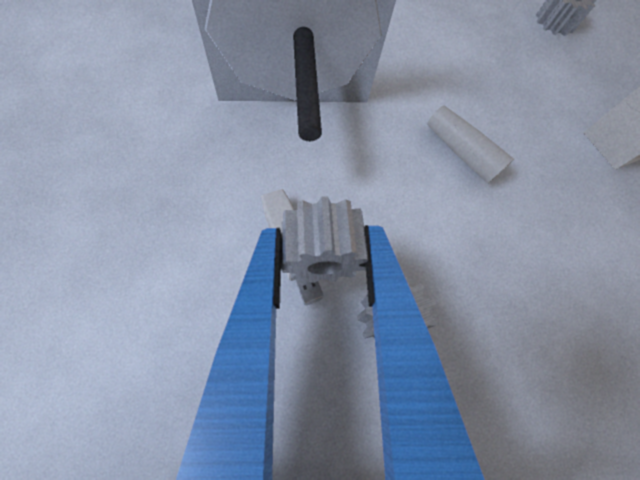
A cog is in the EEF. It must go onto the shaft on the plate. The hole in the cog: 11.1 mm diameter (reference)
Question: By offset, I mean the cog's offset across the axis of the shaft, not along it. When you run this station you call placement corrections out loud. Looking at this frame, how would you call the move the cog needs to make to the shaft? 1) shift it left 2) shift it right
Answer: 1
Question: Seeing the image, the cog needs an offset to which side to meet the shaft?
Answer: The left
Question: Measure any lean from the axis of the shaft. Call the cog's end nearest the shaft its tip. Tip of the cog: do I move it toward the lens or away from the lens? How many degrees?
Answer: Toward the lens, 4°
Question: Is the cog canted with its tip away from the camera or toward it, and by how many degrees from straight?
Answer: Tip away from the camera, 4°
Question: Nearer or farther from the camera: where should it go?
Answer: nearer
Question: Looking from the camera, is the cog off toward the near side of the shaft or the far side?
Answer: Far side
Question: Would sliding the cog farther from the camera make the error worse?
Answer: Yes
